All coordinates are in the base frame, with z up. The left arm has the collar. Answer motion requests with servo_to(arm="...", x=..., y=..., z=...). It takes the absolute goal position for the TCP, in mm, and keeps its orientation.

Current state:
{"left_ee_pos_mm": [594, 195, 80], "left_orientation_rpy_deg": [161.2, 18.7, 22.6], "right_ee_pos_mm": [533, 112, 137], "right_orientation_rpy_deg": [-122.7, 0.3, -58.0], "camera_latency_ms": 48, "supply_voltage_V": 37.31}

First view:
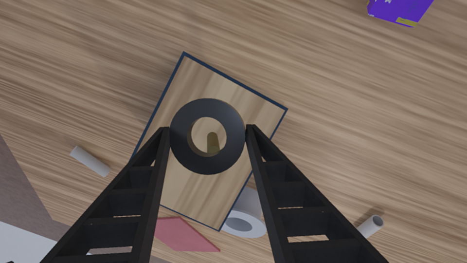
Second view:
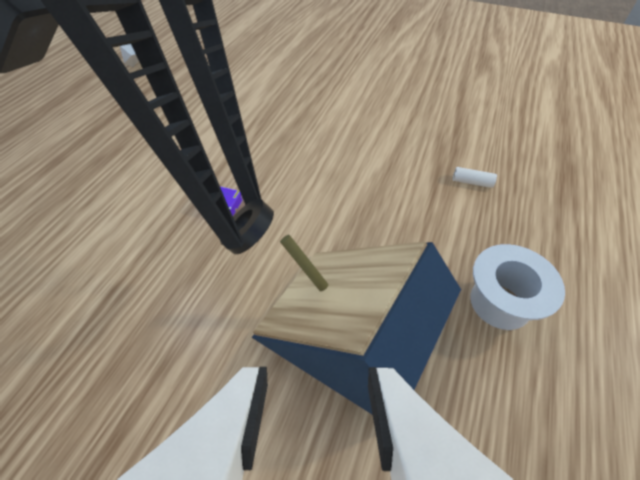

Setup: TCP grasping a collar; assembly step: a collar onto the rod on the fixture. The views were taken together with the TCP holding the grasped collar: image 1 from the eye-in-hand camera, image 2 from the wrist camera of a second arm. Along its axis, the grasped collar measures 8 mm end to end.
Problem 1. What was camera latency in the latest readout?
48 ms
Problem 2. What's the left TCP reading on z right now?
80 mm
